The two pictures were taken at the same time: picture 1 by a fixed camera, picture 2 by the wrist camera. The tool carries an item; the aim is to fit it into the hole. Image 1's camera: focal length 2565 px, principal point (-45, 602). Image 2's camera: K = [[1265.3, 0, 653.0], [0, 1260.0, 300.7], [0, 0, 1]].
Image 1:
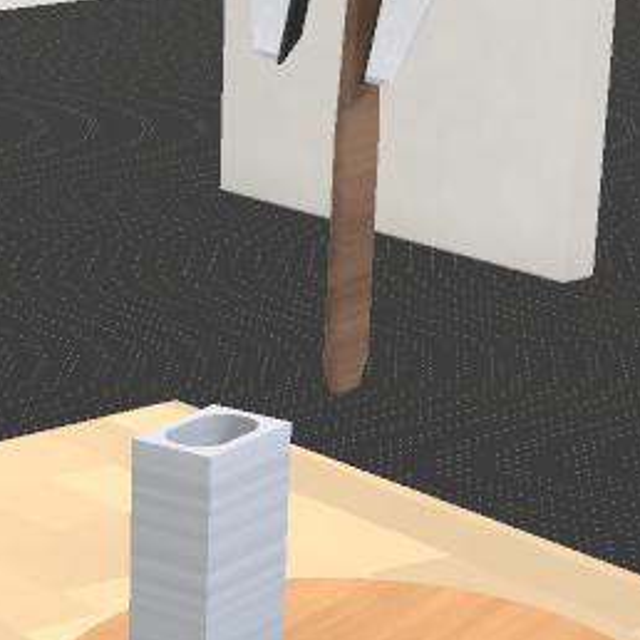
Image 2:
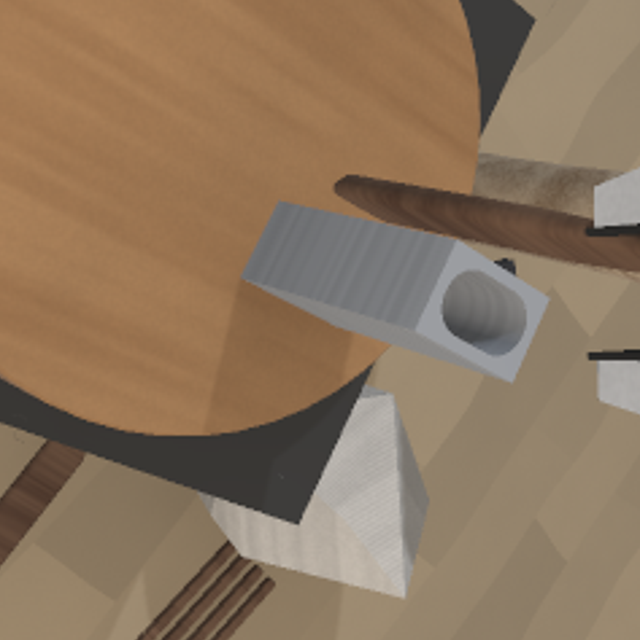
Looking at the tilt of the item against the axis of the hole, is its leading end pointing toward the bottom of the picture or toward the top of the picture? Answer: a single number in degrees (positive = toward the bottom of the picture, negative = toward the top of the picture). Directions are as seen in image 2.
0
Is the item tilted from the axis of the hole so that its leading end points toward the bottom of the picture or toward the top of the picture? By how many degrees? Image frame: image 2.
0°
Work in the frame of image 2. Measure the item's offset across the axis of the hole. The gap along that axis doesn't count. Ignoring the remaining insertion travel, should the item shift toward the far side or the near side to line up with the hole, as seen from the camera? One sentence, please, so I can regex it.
It should shift toward the far side.
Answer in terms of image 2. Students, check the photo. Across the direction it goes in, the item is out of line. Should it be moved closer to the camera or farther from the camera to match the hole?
Farther
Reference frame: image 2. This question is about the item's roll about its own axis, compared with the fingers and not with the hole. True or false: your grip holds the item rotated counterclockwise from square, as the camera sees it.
False
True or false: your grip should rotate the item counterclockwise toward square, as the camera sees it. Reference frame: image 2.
True
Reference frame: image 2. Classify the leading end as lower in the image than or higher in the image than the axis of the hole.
Higher
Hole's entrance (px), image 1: (212, 430)
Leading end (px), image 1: (344, 388)
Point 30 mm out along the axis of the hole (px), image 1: (217, 219)
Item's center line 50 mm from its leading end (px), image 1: (361, 44)
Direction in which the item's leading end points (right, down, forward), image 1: [0.01, 0.93, 0.37]
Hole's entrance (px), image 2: (485, 313)
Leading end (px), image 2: (351, 195)
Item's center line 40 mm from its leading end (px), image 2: (578, 239)
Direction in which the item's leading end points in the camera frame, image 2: [-0.73, -0.17, 0.66]
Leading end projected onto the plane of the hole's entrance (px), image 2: (350, 195)
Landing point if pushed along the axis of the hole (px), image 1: (344, 389)
